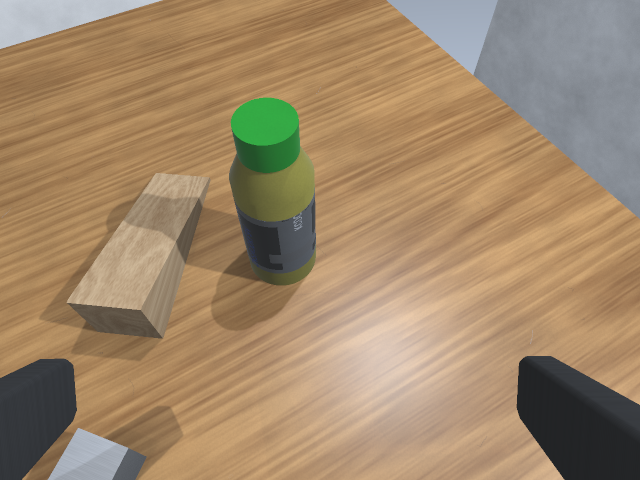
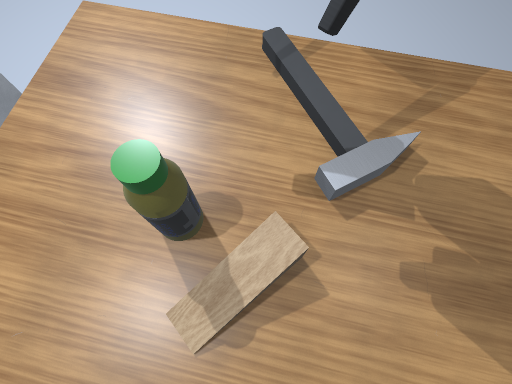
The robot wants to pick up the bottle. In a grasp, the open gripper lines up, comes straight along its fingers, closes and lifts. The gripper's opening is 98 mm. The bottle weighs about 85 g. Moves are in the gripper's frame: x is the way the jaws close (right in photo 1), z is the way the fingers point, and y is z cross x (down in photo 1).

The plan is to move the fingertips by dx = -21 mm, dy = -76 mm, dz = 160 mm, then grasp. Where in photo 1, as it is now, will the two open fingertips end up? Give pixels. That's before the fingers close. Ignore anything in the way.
(178, 121) and (360, 120)

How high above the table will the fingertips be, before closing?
67 mm

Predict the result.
It's held firmly, and lifts cleanly.
